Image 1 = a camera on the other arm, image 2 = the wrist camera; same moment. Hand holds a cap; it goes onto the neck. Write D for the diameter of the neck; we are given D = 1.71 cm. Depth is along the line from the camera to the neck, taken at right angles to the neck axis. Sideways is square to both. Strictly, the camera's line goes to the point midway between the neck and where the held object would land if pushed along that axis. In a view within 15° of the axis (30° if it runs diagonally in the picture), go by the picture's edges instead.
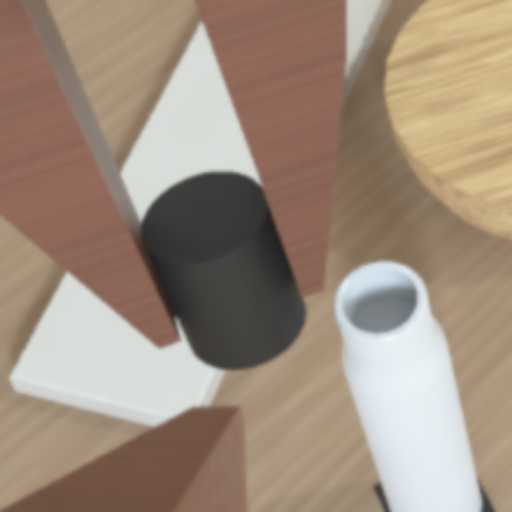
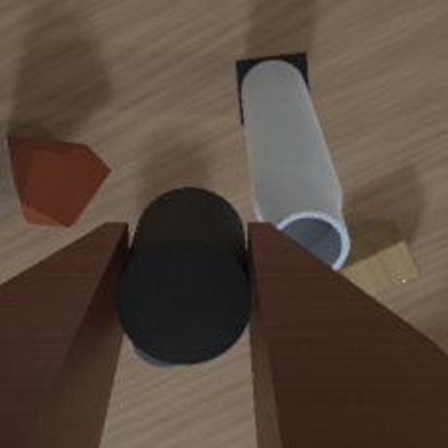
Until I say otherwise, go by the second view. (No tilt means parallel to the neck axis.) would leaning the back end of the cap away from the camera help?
yes
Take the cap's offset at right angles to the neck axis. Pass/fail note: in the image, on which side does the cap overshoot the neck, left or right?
Left
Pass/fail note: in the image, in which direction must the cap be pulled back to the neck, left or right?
Right
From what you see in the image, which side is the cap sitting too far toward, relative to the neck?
The left
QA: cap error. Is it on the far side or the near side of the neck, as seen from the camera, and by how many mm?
Near side, 5.5 mm
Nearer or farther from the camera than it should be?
nearer
